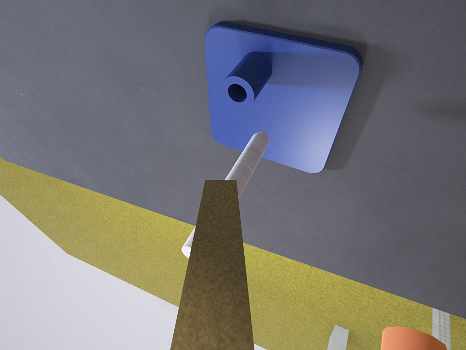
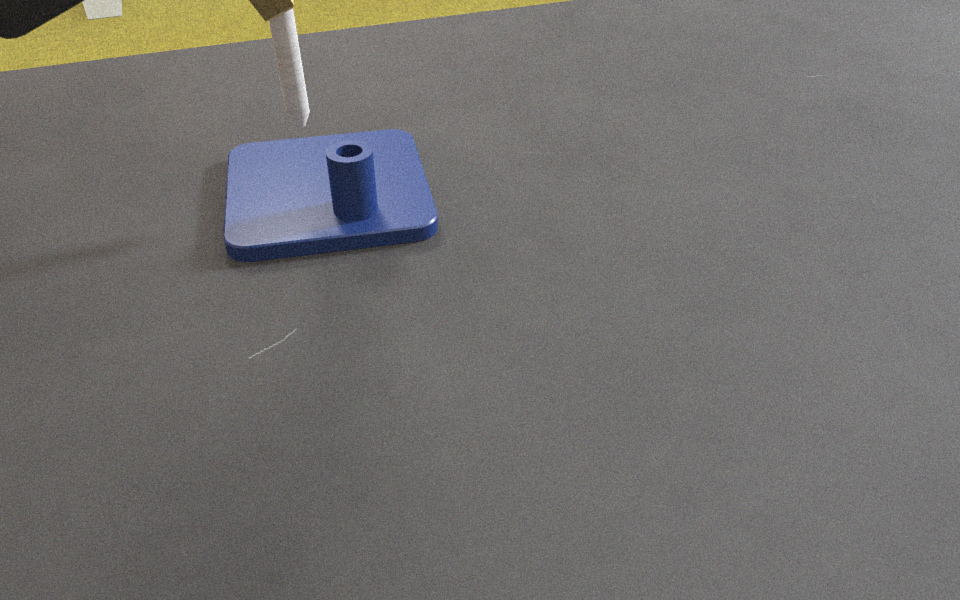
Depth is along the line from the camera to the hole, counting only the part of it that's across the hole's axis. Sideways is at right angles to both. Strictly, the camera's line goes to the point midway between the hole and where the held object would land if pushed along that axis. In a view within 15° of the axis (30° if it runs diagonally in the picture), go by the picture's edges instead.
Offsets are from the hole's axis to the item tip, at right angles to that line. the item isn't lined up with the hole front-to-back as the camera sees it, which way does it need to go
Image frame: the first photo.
forward, toward the camera
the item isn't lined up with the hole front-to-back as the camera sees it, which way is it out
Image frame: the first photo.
back, away from the camera
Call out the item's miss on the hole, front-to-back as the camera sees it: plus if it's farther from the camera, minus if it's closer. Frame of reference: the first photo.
+8 mm
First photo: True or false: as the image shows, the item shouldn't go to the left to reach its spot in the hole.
False
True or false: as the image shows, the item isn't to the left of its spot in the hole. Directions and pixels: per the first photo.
True
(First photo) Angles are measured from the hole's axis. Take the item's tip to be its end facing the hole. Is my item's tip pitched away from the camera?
Yes.
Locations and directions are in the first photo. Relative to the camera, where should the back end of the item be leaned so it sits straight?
Away from the camera
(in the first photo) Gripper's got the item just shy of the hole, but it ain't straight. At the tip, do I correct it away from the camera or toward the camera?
Toward
